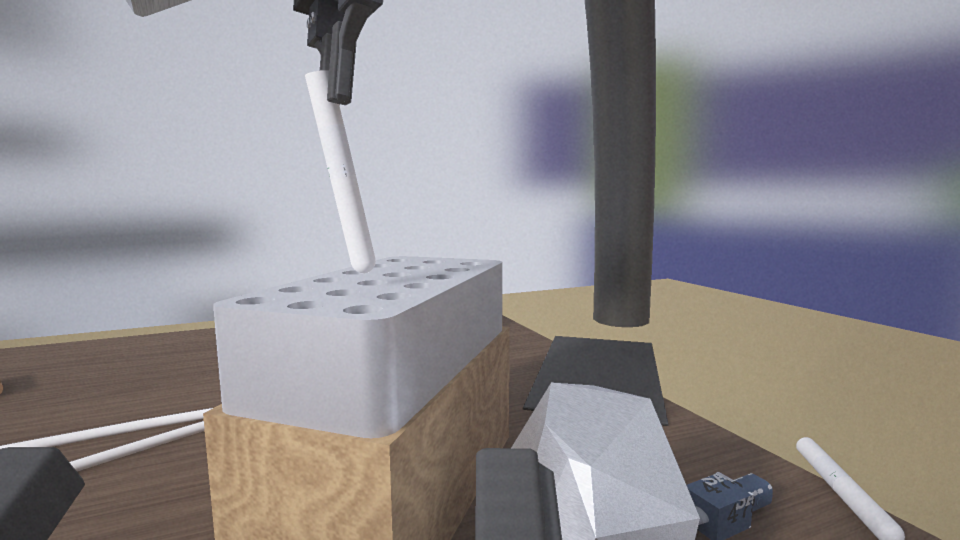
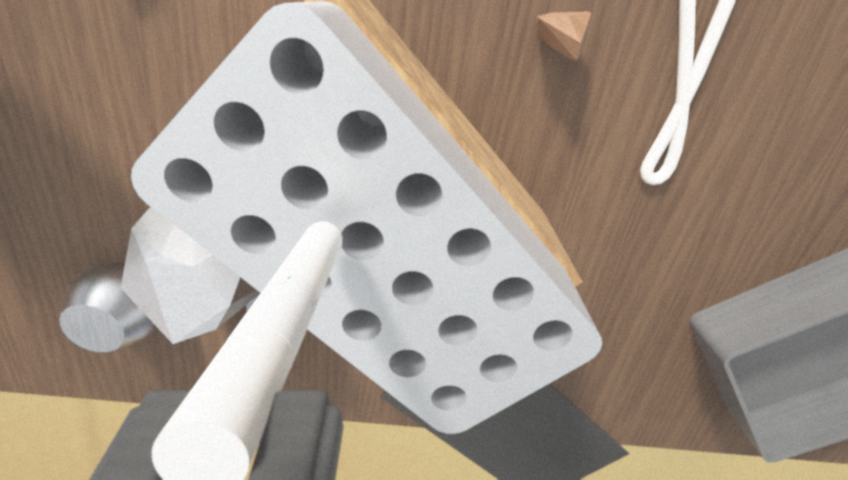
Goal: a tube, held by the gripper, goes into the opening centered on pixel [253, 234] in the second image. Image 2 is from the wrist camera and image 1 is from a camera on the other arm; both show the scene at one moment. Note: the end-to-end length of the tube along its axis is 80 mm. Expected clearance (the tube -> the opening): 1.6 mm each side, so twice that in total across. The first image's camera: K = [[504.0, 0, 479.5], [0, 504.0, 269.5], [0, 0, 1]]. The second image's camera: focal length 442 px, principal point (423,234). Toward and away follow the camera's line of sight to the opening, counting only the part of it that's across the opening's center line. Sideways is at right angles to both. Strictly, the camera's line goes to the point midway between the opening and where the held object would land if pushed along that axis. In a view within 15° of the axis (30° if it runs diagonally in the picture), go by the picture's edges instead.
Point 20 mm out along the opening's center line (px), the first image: (392,244)
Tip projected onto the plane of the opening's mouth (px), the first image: (366,287)
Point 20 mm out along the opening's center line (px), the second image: (226,272)
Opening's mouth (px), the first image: (394,296)
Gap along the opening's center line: 6.2 mm
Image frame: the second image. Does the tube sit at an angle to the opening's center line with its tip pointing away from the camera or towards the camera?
Away
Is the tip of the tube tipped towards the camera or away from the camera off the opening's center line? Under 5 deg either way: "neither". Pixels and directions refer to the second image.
Away
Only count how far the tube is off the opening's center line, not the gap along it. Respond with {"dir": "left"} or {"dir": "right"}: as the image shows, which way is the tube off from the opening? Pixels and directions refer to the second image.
{"dir": "right"}
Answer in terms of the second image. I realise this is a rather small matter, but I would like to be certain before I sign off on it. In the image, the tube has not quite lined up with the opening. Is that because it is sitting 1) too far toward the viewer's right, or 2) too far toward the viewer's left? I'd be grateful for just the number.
1
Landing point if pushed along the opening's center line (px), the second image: (330,225)
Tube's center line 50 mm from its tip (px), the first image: (337,151)
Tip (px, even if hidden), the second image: (326,235)
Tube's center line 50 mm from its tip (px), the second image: (276,323)
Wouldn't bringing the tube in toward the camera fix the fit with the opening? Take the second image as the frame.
No
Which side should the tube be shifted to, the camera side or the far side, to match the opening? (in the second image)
The far side, 15.3 mm.
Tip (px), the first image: (366,272)
